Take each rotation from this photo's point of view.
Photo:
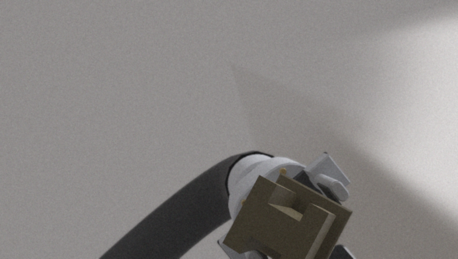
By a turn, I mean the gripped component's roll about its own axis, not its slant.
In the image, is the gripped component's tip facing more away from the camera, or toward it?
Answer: toward
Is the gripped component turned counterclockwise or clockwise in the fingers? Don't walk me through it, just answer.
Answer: counterclockwise
